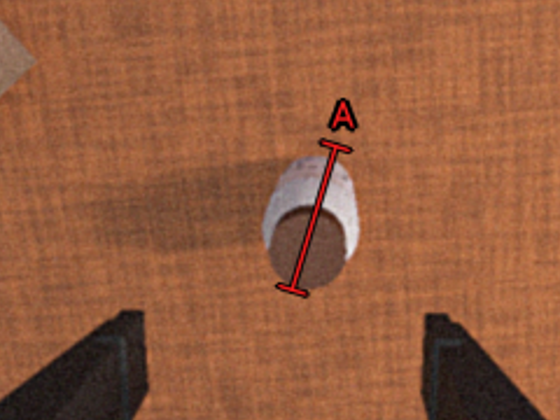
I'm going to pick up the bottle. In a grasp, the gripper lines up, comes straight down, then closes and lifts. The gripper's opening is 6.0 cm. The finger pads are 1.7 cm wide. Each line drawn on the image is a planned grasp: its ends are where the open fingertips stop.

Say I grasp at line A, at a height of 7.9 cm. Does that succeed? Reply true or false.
true
